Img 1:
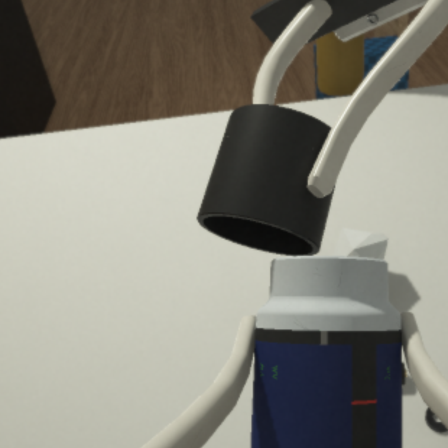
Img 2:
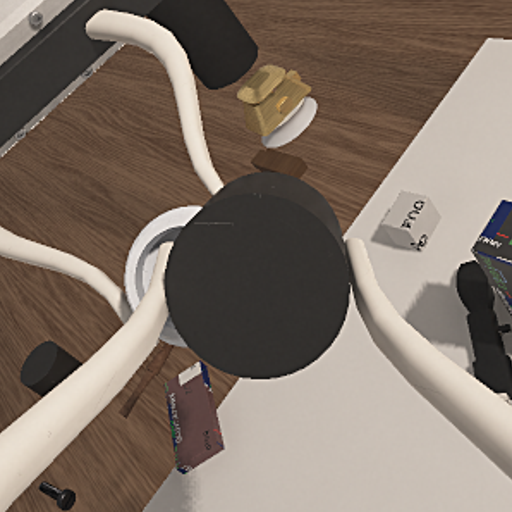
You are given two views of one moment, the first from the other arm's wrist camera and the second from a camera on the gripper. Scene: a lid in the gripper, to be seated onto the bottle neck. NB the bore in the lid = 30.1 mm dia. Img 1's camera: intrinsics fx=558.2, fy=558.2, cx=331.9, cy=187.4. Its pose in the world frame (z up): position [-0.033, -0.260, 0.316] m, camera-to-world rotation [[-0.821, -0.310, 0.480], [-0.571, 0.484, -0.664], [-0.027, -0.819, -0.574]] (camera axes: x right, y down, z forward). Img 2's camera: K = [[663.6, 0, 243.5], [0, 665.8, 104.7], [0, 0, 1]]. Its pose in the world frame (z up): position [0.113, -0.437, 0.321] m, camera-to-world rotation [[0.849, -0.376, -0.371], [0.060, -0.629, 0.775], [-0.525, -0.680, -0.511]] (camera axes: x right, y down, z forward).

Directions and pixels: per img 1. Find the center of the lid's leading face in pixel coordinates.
(258,236)
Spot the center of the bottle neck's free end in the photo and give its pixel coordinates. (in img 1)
(329,260)
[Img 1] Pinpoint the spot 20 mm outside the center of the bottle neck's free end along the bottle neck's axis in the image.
(330,182)
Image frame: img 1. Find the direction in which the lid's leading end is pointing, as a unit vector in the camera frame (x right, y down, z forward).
[-0.22, 0.91, -0.34]
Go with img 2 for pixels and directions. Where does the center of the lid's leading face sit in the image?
(268,245)
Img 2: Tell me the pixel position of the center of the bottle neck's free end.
(184,276)
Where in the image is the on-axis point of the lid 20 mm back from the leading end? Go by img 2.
(260,270)
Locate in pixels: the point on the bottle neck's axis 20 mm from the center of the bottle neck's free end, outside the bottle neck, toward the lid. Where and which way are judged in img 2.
(170,280)
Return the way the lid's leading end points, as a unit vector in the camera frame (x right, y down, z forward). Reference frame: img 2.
[0.11, -0.03, 0.99]
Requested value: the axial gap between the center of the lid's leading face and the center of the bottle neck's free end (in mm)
6.8 mm
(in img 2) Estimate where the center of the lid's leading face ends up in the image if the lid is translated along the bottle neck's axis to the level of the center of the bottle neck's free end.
(269,246)
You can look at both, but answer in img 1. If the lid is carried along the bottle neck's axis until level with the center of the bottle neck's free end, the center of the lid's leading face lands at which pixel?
(257,262)
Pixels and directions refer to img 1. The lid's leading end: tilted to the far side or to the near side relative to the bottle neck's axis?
Near side
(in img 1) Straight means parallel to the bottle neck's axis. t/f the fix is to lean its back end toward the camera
true
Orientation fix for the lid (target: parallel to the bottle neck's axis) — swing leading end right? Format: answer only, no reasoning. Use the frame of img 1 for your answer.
Yes
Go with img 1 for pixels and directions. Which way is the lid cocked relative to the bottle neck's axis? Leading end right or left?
Left
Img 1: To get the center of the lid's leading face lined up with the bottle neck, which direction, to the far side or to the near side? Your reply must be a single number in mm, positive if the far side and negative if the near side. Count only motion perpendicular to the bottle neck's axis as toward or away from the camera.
-10.2
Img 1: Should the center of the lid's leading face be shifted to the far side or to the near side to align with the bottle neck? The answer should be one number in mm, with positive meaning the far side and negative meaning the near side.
-10.2
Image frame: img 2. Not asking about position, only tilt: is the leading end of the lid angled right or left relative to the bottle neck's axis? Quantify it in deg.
Right, 3°
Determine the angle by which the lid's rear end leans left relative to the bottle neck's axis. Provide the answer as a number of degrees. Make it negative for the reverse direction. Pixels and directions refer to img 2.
3
